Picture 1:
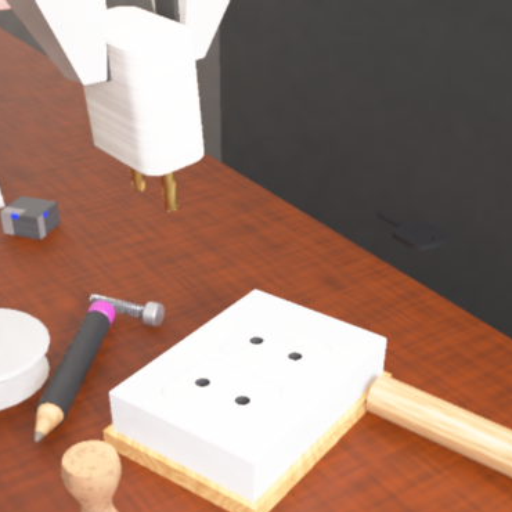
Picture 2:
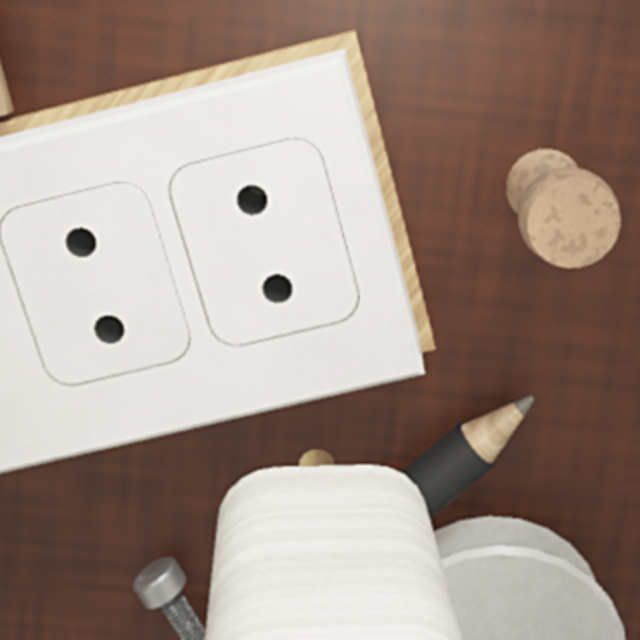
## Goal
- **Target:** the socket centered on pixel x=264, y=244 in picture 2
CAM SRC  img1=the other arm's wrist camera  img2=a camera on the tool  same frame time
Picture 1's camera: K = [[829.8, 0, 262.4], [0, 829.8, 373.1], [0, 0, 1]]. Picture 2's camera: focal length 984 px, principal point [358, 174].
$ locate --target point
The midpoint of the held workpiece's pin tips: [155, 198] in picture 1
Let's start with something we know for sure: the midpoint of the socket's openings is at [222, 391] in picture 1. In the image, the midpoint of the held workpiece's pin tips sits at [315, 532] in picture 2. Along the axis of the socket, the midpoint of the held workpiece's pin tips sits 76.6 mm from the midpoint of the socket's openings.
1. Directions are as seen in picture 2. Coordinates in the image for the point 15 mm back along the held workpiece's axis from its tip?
[320, 606]

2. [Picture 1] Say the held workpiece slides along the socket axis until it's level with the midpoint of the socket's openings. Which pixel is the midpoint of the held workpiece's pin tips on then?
[167, 385]

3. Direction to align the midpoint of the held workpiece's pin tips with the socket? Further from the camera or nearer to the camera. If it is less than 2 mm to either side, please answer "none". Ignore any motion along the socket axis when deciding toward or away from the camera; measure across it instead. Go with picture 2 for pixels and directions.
Nearer

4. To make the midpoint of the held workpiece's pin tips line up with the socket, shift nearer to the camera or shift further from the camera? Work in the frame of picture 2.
Nearer

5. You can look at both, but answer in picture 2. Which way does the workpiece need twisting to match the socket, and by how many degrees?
Counterclockwise, 15°

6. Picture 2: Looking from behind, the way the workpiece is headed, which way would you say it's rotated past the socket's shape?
Clockwise.

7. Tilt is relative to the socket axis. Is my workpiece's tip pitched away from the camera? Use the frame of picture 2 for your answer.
Yes.

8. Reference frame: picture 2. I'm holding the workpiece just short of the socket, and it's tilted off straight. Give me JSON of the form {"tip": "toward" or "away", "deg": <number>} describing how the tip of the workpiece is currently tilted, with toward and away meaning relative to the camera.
{"tip": "away", "deg": 2}

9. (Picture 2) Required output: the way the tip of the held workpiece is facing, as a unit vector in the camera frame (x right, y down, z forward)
[-0.08, -0.20, 0.98]

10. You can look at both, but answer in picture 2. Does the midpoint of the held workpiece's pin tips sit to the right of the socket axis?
Yes

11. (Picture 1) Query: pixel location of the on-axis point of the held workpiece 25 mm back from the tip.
[144, 125]

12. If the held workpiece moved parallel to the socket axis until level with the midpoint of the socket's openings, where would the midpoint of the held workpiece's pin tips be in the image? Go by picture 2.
[335, 319]

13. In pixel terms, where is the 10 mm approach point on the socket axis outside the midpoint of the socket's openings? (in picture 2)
[259, 259]

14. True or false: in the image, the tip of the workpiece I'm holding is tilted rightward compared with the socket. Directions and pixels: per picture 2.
False
